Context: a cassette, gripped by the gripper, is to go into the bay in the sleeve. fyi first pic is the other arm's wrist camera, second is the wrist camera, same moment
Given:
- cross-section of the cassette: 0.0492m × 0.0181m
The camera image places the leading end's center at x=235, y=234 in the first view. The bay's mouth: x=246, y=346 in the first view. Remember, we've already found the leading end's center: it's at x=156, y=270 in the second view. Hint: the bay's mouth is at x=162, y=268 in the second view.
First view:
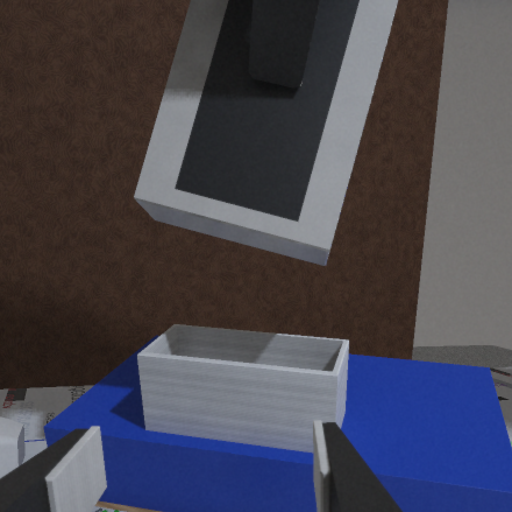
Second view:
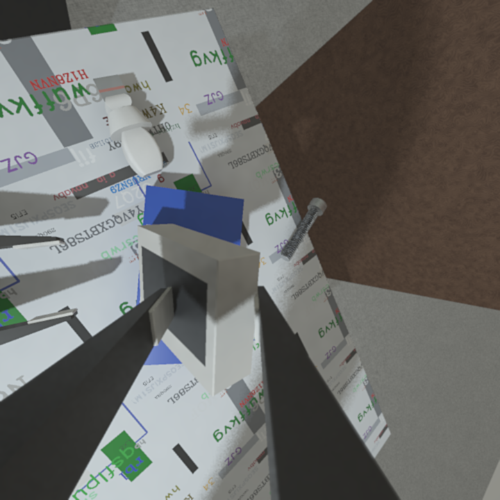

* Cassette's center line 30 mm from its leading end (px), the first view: x=266, y=124
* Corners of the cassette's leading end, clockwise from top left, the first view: x=135, y=200, x=327, y=251, x=324, y=265, x=155, y=220
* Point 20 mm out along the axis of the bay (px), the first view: x=245, y=277
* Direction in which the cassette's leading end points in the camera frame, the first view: [-0.27, 0.96, -0.03]
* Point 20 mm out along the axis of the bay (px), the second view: x=160, y=271
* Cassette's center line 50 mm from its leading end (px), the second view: x=208, y=305
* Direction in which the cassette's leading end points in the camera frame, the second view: [-0.67, -0.22, 0.71]
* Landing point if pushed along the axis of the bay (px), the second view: x=160, y=265
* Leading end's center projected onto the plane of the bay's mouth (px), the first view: x=238, y=347
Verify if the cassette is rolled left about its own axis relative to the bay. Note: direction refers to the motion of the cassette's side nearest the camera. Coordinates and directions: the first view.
No
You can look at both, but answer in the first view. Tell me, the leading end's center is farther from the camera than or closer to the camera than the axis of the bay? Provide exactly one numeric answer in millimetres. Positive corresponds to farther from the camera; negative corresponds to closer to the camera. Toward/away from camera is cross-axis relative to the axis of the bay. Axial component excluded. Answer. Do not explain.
-1
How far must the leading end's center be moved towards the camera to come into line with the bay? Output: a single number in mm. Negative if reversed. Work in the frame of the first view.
-1
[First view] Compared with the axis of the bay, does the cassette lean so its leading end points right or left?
Left
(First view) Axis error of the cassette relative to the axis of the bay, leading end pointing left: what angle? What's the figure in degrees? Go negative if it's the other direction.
17
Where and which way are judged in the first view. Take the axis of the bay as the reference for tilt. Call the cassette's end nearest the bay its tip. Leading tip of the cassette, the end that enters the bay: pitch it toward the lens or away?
Away
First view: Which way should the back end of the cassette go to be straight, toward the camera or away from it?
Toward the camera, by 24°.
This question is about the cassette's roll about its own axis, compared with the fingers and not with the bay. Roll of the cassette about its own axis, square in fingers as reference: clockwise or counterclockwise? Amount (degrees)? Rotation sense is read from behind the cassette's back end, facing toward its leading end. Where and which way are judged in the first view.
Clockwise, 7°
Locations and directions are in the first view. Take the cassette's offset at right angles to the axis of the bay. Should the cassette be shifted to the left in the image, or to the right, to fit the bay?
It should be shifted to the right.
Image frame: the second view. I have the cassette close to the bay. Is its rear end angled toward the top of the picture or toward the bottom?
Bottom
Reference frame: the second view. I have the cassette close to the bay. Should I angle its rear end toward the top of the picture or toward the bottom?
Top
